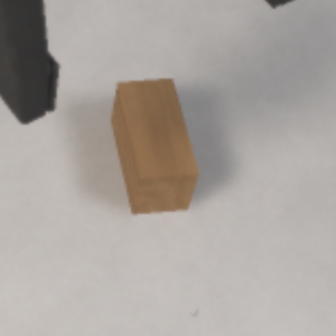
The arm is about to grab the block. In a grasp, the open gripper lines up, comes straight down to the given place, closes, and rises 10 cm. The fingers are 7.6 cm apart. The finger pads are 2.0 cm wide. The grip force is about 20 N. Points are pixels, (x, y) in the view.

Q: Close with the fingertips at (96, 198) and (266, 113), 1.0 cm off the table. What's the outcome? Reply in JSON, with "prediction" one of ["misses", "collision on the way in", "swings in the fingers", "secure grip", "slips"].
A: {"prediction": "secure grip"}
